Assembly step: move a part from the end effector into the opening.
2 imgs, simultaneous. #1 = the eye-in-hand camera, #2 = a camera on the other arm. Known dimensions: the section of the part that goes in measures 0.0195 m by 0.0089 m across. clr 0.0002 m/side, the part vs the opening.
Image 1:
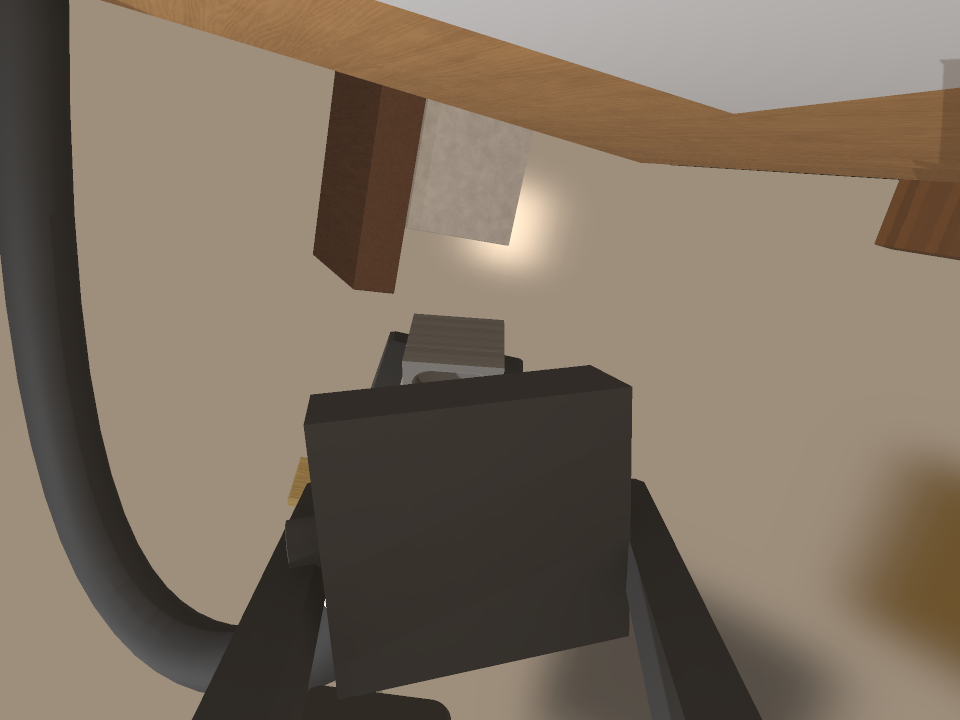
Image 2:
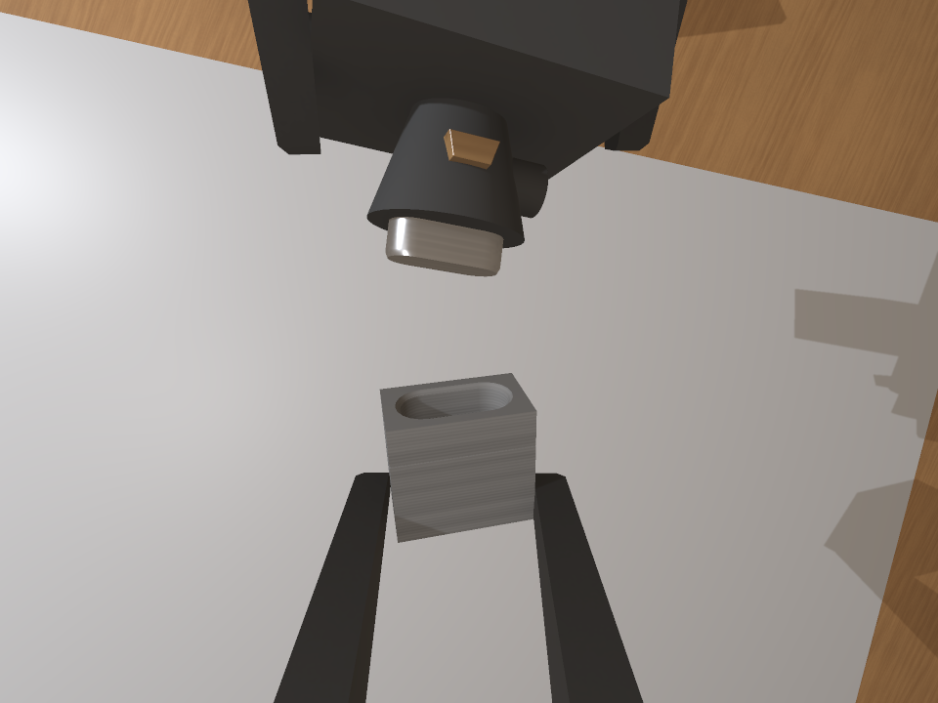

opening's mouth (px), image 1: [452, 388]
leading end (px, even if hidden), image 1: [442, 448]
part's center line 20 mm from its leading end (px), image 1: [459, 486]
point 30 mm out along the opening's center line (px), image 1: [442, 473]
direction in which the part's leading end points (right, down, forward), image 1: [-0.23, -0.21, 0.95]
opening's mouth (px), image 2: [454, 399]
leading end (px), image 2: [442, 266]
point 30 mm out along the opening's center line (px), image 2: [446, 234]
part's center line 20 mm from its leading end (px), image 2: [456, 148]
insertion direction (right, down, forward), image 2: [0.03, 0.91, 0.41]
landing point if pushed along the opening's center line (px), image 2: [449, 395]
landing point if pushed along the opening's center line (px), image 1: [450, 382]
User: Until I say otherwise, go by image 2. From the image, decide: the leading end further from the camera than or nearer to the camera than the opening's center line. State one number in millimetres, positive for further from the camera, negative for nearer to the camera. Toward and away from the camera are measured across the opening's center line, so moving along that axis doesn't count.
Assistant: 2
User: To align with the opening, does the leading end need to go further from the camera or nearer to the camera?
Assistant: nearer
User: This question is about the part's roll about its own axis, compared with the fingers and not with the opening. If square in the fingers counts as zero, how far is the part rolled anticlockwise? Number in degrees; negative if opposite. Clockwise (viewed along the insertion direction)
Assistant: 2.7
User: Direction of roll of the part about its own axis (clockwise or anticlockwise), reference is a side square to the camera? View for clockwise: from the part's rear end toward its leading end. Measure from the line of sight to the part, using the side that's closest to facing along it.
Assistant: anticlockwise
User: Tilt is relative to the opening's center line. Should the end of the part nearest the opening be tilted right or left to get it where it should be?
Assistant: right
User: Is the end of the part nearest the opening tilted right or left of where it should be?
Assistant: left
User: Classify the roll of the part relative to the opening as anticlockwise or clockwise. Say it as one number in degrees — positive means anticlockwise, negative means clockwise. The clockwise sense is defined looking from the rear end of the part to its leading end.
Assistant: 4.3
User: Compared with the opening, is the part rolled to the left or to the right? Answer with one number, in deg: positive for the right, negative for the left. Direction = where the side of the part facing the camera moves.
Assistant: 4.3
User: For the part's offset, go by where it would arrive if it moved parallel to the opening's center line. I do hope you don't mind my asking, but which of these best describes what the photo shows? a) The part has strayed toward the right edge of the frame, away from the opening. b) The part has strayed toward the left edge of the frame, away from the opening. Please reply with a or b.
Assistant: b
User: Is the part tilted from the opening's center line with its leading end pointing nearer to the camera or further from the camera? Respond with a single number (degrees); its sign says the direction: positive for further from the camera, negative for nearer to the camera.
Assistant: -25.5
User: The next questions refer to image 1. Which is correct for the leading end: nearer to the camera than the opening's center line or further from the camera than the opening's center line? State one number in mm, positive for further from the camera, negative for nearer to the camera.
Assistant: -2
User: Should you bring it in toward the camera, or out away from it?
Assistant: Out away from it
